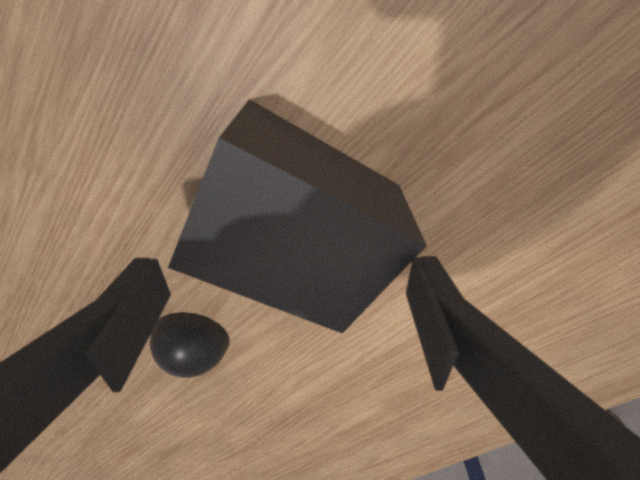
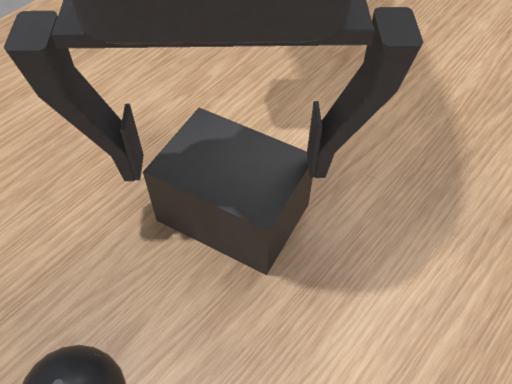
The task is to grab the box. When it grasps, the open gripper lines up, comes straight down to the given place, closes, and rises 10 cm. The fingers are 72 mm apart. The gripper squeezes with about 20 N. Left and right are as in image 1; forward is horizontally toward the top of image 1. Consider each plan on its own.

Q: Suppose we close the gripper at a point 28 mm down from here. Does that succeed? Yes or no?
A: No

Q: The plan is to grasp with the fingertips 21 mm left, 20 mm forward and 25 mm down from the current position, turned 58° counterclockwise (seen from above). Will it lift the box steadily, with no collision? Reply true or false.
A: true

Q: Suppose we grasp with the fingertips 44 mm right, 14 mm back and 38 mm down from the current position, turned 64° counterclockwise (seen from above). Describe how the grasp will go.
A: The fingers miss it, and close on air.

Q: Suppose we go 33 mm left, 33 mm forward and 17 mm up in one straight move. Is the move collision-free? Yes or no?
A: Yes

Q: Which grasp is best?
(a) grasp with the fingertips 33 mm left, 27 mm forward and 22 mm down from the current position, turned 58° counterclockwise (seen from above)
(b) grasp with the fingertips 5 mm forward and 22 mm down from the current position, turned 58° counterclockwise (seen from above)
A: (b)

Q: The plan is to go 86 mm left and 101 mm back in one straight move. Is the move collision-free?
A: Yes

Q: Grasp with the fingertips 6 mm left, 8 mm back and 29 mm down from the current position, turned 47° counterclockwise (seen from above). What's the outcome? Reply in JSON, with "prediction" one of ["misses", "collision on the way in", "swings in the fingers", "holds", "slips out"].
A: {"prediction": "collision on the way in"}
